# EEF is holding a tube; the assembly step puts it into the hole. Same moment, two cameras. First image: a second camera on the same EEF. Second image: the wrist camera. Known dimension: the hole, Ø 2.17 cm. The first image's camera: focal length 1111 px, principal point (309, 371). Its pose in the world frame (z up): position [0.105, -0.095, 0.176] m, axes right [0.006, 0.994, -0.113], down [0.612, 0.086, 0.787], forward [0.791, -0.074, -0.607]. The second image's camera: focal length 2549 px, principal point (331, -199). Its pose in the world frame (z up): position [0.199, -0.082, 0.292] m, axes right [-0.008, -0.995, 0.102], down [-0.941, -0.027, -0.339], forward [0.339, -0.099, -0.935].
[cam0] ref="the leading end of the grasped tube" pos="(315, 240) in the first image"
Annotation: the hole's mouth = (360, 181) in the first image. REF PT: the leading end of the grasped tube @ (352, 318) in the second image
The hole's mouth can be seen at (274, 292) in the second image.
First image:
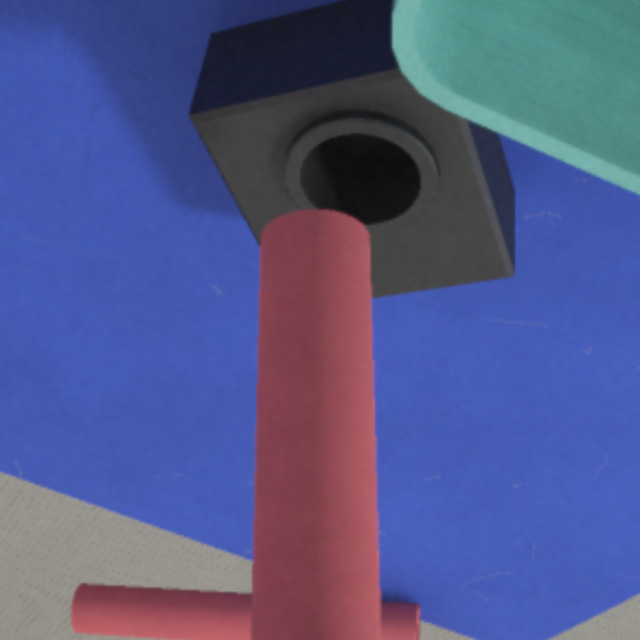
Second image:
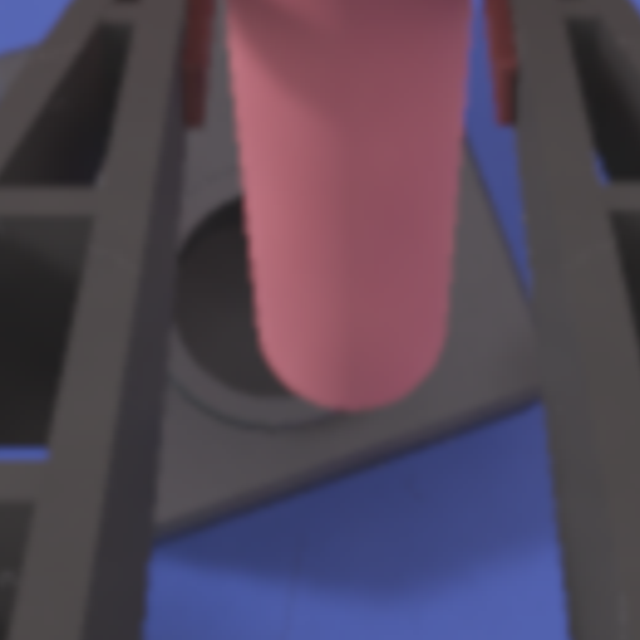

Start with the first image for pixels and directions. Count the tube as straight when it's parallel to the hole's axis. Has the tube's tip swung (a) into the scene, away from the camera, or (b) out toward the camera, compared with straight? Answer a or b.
b
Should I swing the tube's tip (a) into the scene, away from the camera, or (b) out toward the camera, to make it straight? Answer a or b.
a
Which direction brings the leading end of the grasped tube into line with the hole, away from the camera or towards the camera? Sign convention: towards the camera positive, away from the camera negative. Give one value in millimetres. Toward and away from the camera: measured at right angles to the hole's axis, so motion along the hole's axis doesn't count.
-5.2
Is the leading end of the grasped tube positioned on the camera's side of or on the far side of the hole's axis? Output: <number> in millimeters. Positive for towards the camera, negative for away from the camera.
+5.2
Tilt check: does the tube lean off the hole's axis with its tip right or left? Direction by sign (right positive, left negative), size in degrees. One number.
-7
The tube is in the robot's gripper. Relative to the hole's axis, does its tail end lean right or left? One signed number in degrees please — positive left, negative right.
-7
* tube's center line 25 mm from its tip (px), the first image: (315, 378)
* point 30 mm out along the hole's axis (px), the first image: (344, 307)
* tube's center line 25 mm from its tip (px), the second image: (351, 222)
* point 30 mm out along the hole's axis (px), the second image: (300, 242)
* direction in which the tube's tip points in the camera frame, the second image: [0.01, 0.51, 0.86]
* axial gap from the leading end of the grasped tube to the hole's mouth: 21.2 mm
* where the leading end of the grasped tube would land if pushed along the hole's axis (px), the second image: (329, 348)
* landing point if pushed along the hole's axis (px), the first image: (328, 154)
